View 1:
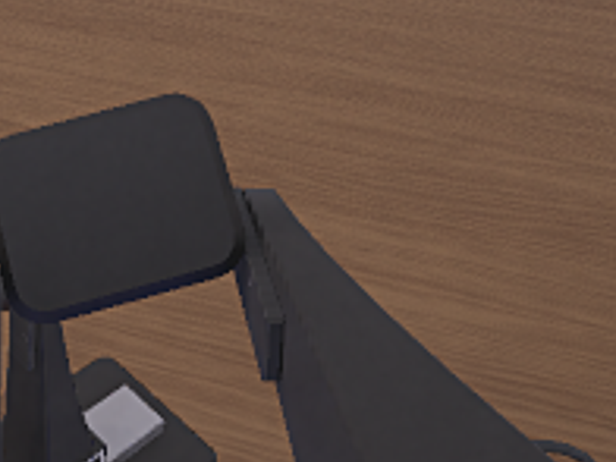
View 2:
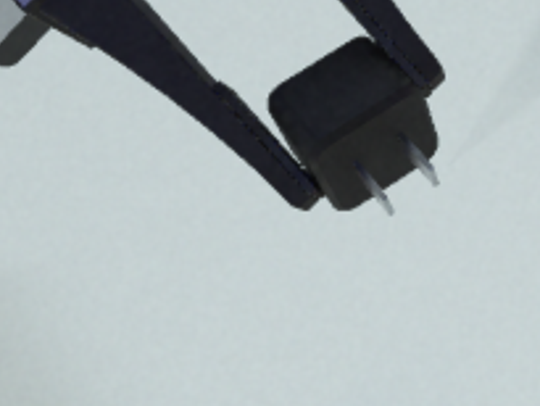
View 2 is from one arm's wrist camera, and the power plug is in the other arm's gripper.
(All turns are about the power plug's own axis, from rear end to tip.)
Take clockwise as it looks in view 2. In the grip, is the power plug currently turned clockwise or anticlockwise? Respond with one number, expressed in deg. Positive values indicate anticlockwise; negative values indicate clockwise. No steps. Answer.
-14.9
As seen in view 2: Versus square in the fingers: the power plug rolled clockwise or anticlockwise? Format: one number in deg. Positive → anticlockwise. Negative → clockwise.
-14.9
